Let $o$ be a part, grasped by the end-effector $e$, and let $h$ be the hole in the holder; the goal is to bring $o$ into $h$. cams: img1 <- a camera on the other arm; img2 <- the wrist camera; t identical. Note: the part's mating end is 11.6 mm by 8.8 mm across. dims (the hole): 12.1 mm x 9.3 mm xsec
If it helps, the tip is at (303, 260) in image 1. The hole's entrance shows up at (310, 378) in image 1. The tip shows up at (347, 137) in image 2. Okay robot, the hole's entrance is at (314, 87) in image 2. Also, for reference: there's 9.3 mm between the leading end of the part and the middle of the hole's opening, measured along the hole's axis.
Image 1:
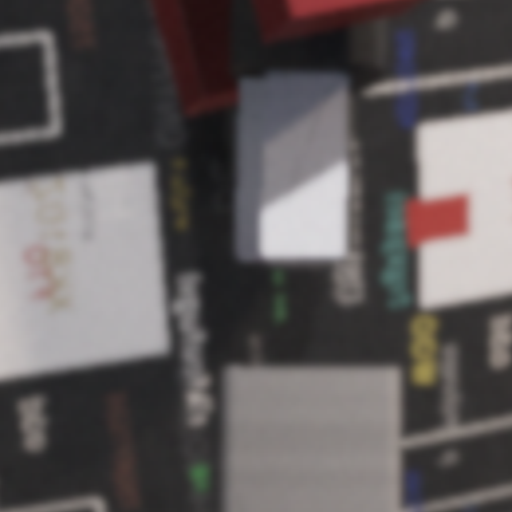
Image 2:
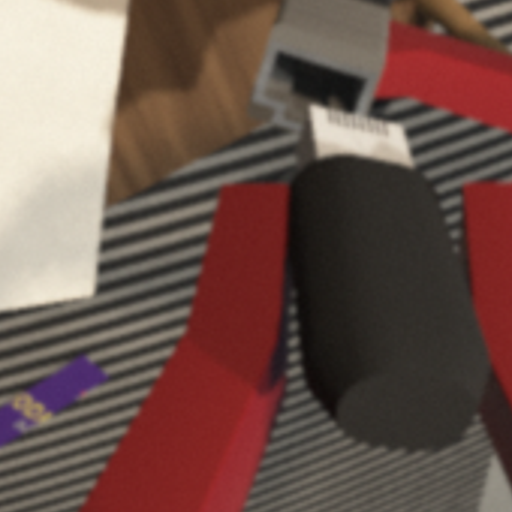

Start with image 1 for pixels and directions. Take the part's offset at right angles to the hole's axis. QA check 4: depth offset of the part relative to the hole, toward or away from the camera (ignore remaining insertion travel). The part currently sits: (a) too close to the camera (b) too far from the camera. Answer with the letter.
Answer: a
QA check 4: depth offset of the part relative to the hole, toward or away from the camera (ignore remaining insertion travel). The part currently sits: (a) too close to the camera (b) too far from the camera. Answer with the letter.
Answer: a
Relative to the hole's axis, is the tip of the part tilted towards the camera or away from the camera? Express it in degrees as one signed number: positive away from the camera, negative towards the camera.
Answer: 10
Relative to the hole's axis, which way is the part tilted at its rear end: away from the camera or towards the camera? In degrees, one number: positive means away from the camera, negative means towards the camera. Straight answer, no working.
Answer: -10
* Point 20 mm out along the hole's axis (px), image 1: (311, 152)
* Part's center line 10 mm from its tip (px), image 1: (305, 140)
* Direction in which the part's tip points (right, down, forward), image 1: [-0.01, 0.99, -0.16]
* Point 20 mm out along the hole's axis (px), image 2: (298, 162)
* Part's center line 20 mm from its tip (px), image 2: (366, 228)
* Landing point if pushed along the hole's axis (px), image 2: (352, 104)
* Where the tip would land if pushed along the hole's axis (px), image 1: (302, 371)
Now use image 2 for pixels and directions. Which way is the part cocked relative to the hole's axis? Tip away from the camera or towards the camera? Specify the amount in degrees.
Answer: 1 degree towards
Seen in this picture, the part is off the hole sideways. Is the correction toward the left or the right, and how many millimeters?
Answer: Toward the left, 5 mm
